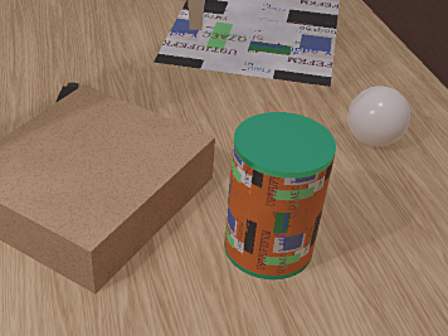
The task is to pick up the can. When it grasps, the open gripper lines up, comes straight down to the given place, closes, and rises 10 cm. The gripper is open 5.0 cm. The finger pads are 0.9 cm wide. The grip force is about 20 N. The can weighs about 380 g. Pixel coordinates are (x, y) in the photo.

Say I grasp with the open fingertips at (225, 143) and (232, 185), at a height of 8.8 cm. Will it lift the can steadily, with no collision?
No
